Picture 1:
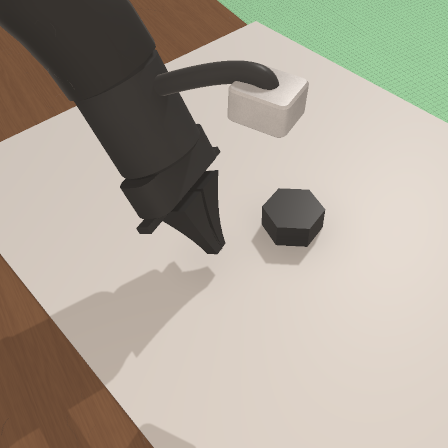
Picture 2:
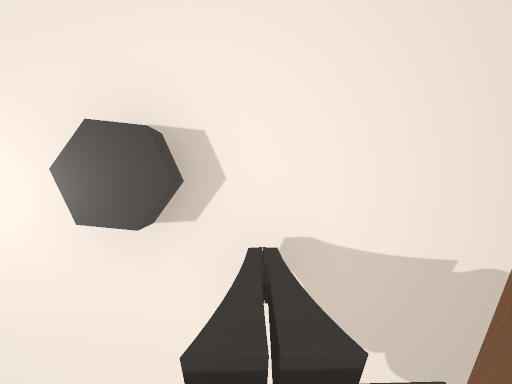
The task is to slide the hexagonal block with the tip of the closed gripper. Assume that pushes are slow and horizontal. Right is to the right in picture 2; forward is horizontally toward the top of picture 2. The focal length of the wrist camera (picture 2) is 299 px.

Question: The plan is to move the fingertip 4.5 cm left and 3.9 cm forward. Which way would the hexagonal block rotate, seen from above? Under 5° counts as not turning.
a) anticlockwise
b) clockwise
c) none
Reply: a

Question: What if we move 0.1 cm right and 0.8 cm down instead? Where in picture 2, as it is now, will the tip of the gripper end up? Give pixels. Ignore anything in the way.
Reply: (262, 251)
